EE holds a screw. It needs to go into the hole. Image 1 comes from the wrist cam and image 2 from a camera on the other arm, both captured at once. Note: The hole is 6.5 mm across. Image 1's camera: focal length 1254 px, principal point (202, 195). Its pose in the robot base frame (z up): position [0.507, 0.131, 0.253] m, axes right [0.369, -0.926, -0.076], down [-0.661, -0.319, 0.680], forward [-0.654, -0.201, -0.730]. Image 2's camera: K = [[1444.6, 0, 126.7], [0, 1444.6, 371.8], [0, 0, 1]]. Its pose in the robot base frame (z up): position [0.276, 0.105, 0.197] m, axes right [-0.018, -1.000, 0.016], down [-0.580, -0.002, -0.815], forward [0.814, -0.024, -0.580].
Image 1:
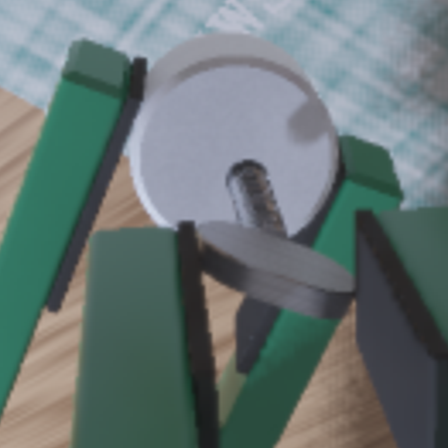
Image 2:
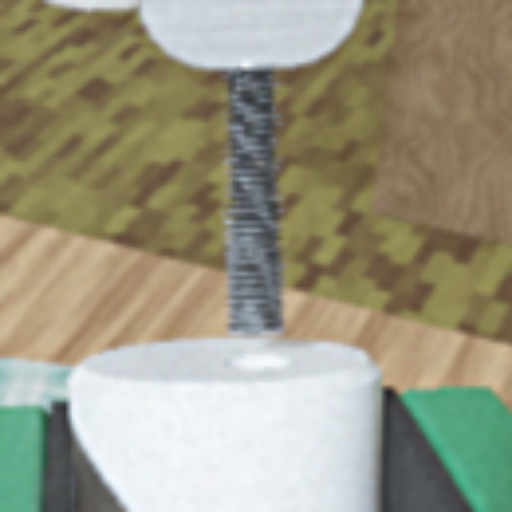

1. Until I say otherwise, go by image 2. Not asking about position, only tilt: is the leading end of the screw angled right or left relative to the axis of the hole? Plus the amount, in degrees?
0°
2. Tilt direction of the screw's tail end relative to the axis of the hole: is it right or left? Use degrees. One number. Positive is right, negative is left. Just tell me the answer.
0
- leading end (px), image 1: (249, 186)
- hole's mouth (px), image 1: (247, 180)
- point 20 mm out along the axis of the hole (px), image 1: (260, 225)
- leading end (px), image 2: (256, 332)
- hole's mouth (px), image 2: (256, 362)
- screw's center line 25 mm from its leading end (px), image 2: (250, 69)
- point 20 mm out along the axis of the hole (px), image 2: (251, 153)
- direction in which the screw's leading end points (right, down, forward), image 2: [0.04, 0.99, 0.17]
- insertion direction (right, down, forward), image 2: [0.04, 0.99, 0.17]
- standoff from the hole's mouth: 3 mm
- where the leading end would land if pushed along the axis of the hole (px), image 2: (257, 362)
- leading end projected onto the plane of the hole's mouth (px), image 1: (248, 180)
